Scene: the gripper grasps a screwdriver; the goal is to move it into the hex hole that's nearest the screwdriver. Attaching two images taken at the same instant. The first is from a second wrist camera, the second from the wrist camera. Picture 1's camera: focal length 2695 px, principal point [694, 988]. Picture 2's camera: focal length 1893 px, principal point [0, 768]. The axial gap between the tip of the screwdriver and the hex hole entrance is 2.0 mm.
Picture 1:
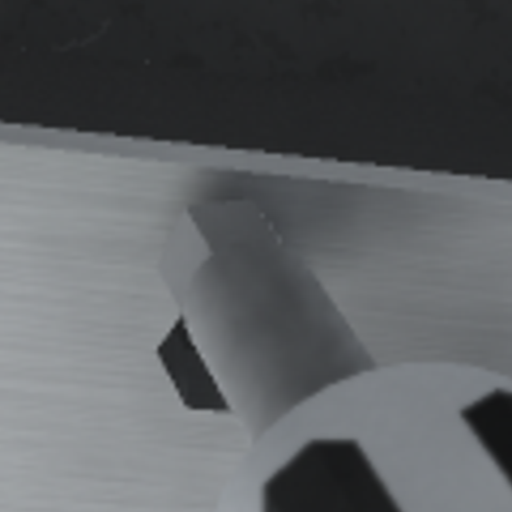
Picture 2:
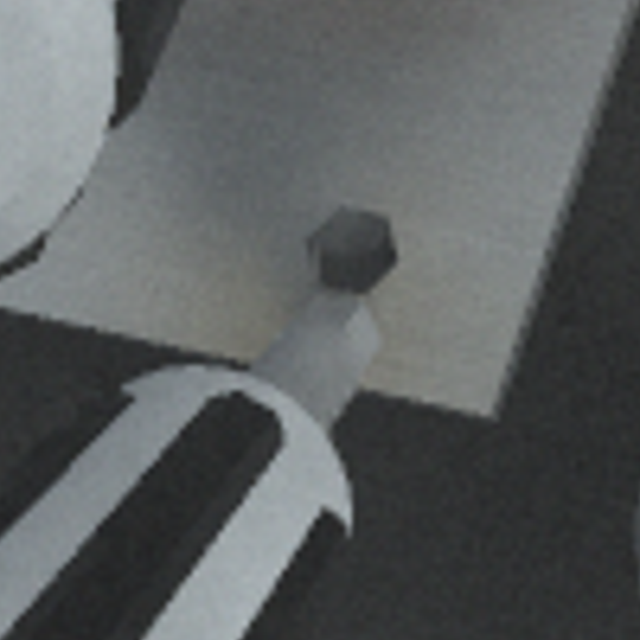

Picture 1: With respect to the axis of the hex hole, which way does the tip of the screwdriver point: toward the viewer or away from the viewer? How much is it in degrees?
1 degree toward

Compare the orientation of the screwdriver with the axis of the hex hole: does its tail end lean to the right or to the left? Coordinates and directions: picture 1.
Right

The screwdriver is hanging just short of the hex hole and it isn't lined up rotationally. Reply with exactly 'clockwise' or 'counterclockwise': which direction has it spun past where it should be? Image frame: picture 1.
counterclockwise

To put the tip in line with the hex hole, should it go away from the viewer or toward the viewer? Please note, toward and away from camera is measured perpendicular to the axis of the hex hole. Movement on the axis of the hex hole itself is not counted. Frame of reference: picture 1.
Away

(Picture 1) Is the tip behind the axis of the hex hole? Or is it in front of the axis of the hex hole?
In front
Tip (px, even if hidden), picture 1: [221, 256]
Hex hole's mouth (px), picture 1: [223, 357]
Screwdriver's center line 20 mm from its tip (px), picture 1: [286, 361]
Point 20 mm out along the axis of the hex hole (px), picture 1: [228, 465]
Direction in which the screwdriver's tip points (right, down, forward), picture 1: [-0.36, -0.57, 0.74]
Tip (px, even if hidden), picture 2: [337, 335]
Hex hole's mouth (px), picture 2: [352, 250]
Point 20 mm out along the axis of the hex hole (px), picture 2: [349, 313]
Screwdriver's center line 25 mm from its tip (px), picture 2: [280, 410]
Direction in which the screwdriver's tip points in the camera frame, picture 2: [0.37, -0.48, 0.80]
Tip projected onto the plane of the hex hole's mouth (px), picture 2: [338, 329]
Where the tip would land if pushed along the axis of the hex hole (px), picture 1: [220, 246]
